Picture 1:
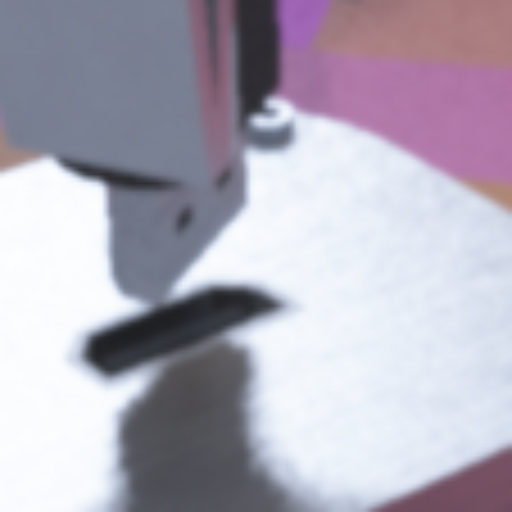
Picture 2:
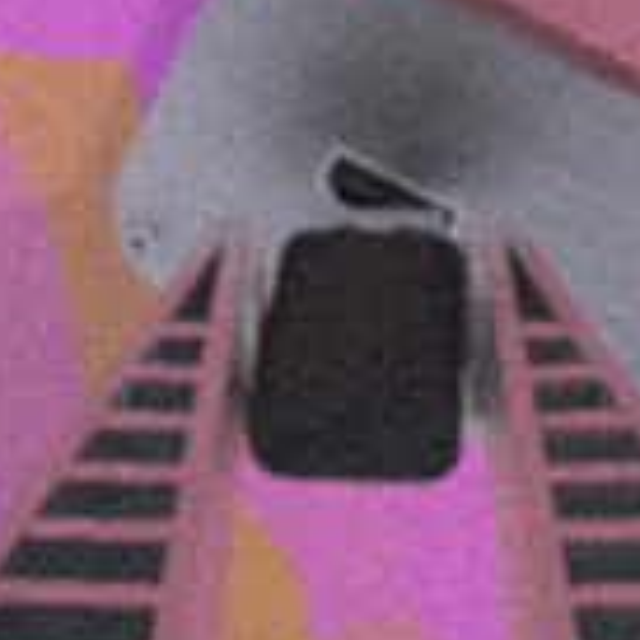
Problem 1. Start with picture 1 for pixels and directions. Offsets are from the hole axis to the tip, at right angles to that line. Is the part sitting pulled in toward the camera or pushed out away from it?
Pushed out away from the camera, 1 mm.
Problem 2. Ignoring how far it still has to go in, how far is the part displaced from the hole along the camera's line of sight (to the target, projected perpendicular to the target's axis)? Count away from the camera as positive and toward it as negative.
+1 mm
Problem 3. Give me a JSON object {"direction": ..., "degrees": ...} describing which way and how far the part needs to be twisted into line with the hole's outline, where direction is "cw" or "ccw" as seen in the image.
{"direction": "cw", "degrees": 27}
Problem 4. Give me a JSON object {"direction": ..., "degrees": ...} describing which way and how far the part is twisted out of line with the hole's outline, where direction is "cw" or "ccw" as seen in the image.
{"direction": "ccw", "degrees": 27}
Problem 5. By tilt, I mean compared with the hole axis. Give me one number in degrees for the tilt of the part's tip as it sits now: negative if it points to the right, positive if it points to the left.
-3°
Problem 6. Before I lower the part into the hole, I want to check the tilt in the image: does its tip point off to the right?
Yes
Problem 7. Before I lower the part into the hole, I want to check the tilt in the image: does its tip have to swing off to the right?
No
